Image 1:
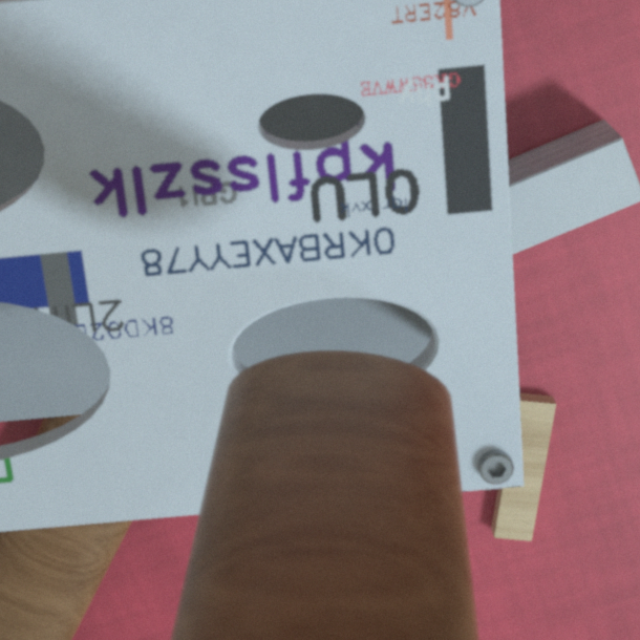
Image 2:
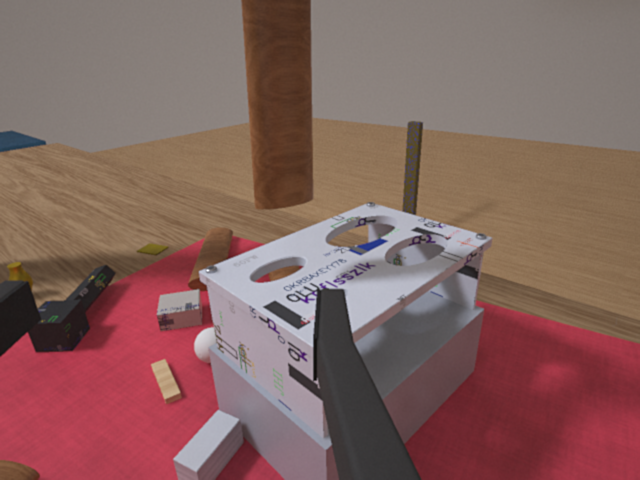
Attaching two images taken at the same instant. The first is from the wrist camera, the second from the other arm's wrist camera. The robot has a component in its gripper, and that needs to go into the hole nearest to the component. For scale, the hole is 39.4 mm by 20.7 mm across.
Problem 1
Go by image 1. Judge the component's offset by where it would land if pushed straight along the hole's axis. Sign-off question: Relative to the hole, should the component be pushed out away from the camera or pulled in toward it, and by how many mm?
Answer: Out away from the camera, 10.0 mm

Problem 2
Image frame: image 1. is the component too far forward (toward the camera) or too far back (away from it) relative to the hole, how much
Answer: too far forward, 10.0 mm

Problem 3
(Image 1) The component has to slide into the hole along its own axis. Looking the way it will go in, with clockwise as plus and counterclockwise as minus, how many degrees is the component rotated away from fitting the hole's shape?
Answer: +6°

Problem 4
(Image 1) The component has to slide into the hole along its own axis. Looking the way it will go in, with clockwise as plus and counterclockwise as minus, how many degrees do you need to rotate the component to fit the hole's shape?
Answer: -6°

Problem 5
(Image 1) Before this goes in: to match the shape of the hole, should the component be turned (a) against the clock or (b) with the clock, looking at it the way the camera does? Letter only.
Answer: a

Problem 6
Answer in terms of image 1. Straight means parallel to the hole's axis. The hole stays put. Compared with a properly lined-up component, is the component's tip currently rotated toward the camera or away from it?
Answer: The tip is rotated 2° toward the camera.

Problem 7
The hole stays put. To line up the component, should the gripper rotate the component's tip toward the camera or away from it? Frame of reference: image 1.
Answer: Rotate the tip 2° away from the camera.

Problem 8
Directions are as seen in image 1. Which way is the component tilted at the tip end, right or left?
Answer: Right
